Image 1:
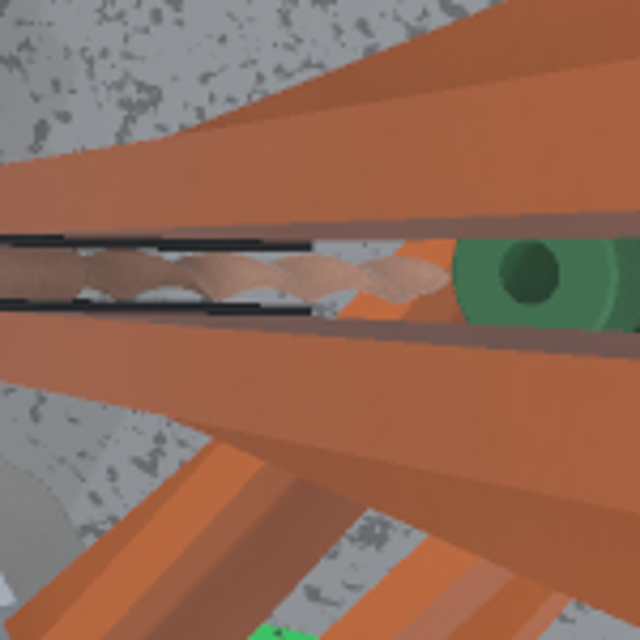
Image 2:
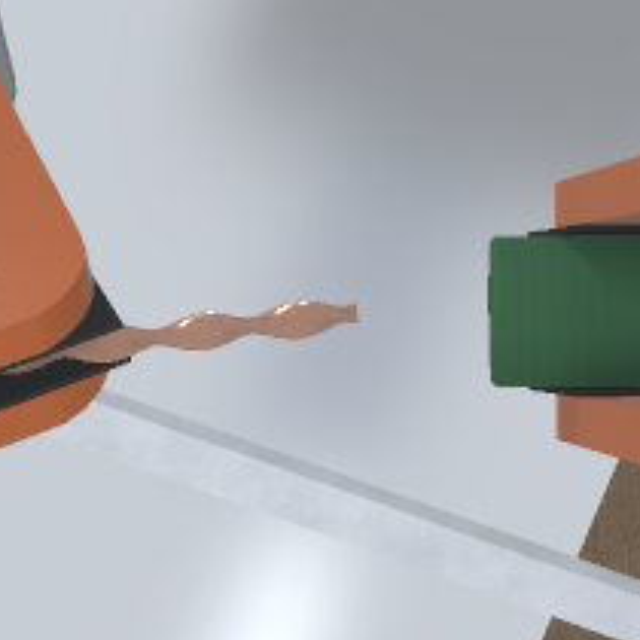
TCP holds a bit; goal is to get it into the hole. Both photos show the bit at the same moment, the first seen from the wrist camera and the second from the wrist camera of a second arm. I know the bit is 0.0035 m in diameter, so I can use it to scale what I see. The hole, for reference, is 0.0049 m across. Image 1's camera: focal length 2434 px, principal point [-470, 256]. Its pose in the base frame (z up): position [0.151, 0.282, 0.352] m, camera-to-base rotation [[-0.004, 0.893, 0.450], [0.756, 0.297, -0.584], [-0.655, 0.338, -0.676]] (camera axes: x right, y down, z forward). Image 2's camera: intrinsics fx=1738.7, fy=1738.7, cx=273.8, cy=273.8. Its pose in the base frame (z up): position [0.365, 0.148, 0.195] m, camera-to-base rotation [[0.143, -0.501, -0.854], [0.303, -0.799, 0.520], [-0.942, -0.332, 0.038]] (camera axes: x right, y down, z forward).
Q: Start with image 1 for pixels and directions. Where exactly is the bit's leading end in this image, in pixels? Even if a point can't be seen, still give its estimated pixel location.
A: [431, 281]
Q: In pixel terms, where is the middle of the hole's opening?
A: [529, 272]
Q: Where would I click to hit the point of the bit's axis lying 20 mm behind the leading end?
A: [227, 277]
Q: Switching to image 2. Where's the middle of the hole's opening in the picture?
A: [490, 311]
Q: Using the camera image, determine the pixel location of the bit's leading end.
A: [357, 312]
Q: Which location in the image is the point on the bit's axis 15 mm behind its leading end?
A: [192, 333]
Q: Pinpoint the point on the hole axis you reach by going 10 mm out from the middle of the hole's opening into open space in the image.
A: [379, 312]
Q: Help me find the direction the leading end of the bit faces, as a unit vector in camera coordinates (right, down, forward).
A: [0.99, -0.12, -0.04]
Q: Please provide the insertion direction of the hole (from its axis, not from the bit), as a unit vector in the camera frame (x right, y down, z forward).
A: [1.00, -0.01, -0.09]
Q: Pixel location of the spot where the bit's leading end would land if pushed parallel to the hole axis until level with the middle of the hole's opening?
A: [491, 311]
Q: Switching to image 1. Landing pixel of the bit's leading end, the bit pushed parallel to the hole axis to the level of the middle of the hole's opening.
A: [528, 273]
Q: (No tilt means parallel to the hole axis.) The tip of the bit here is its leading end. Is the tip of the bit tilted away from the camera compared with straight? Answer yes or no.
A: no
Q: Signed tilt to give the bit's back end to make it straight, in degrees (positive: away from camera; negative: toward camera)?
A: -6°
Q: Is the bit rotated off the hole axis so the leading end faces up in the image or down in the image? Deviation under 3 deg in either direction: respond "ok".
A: down
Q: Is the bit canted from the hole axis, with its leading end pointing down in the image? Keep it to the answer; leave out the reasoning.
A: yes
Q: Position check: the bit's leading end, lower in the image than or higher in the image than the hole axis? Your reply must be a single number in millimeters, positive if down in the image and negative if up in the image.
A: 0
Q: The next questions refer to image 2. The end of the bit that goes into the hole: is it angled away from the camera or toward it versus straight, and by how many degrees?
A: Away from the camera, 3°
